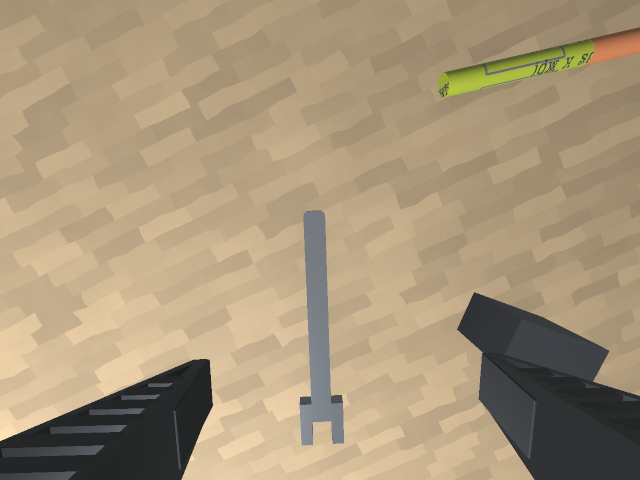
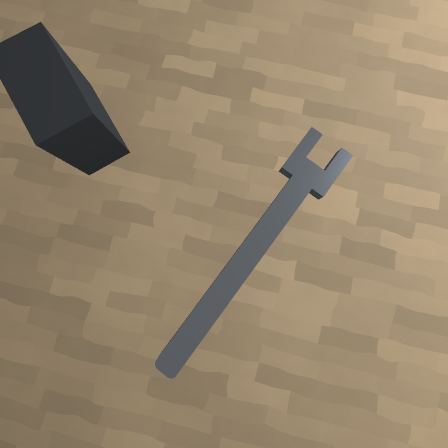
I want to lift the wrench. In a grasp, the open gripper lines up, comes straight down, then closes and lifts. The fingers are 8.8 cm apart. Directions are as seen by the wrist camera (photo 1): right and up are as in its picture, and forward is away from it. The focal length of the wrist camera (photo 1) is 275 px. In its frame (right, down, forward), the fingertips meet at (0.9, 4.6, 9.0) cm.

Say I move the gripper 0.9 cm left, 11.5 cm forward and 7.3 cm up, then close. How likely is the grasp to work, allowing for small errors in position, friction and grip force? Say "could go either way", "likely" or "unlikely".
unlikely

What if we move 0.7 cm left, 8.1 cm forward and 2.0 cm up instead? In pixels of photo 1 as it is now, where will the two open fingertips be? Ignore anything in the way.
(251, 281) and (392, 279)
